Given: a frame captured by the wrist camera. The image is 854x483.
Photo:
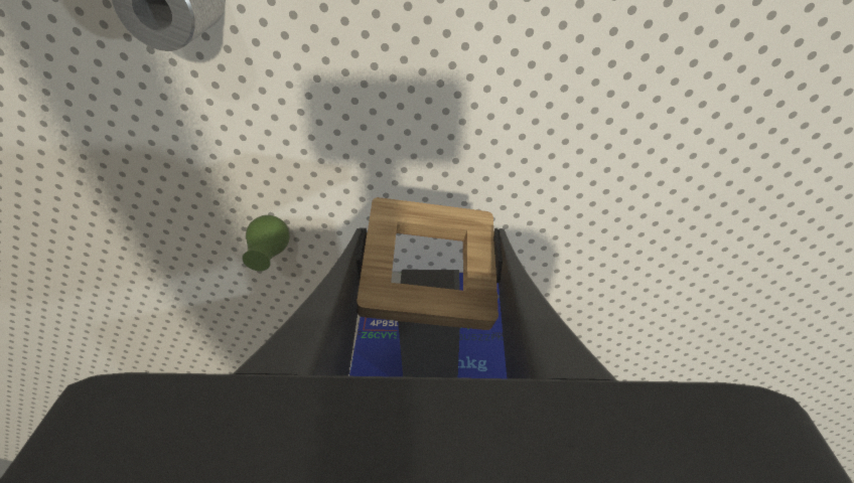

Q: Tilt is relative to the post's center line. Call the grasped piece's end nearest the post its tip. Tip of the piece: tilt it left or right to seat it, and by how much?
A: Right by 9°
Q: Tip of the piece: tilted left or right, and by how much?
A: Left by 9°
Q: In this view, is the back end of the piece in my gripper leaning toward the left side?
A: No
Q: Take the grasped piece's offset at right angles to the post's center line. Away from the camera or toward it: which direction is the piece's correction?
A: Away from the camera.
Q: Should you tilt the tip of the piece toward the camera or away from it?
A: toward
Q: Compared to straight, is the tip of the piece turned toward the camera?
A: No
